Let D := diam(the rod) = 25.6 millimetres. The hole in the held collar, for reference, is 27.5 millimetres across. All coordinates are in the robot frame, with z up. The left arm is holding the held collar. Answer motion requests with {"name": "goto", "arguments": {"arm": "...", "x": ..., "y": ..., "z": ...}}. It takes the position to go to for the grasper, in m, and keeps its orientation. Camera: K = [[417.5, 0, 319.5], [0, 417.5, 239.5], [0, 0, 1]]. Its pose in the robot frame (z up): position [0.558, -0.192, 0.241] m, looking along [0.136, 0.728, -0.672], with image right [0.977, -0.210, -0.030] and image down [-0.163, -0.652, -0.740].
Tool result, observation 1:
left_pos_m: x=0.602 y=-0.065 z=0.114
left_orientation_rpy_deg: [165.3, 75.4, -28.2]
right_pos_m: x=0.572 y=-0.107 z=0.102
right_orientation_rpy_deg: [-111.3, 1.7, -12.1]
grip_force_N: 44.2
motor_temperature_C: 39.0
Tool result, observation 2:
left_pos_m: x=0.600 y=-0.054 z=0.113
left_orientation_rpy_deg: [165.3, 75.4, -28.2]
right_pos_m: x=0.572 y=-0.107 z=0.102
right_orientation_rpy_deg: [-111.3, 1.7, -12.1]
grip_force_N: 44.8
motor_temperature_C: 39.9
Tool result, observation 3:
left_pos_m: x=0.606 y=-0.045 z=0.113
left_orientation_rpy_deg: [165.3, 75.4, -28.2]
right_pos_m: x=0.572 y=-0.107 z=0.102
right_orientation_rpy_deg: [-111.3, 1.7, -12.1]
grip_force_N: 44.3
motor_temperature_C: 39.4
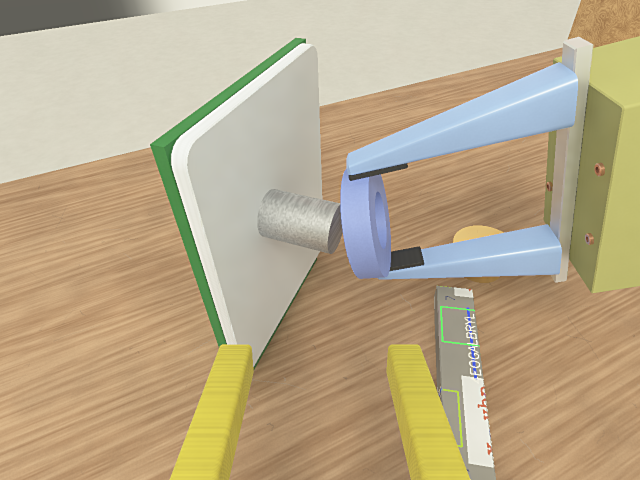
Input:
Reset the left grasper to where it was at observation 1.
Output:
{"name": "goto", "arguments": {"arm": "left", "x": 0.602, "y": -0.065, "z": 0.114}}
